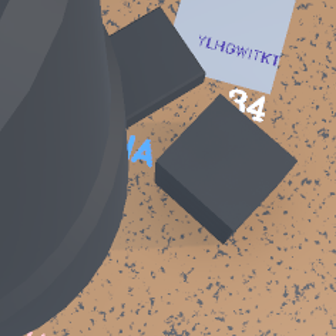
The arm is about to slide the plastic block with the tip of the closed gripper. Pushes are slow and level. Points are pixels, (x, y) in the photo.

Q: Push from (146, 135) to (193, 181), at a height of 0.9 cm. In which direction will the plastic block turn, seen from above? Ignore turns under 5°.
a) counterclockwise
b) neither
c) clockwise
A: a
